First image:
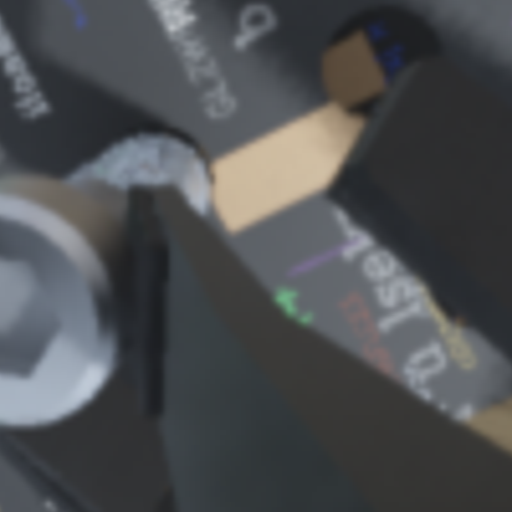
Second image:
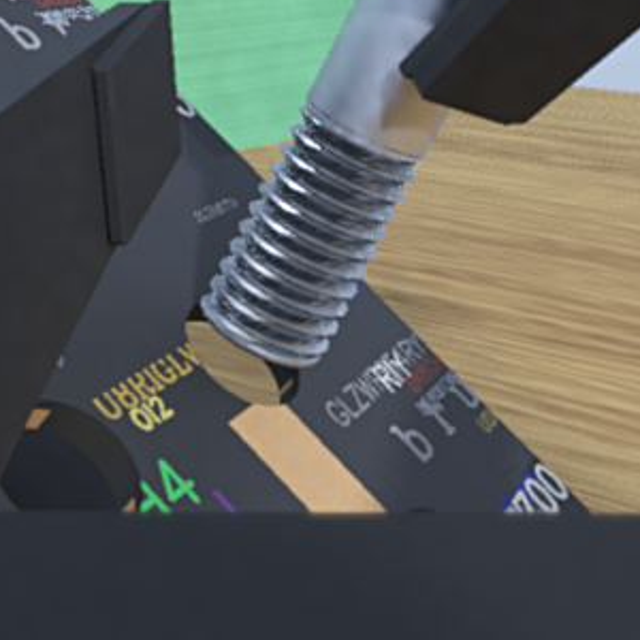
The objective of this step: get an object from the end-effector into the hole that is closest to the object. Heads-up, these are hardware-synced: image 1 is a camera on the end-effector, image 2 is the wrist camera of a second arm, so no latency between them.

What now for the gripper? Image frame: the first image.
Swing the object's tail end 18° right, pivoting on its tip. Then slide it straight in.
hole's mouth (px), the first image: (156, 181)
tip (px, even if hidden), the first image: (157, 187)
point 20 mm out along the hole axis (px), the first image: (160, 220)
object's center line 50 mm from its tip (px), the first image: (25, 294)
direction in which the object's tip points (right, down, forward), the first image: [0.39, -0.28, 0.88]
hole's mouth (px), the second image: (244, 351)
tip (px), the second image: (259, 333)
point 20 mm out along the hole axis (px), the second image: (344, 237)
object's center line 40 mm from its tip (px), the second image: (413, 33)
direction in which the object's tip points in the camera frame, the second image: [-0.46, 0.88, 0.11]
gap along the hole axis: 3 mm
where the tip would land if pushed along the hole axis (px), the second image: (244, 351)
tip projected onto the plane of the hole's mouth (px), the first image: (156, 181)
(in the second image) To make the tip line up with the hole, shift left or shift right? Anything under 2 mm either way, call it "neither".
neither
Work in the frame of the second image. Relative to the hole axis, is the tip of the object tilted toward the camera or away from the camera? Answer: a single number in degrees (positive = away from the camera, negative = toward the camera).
-12
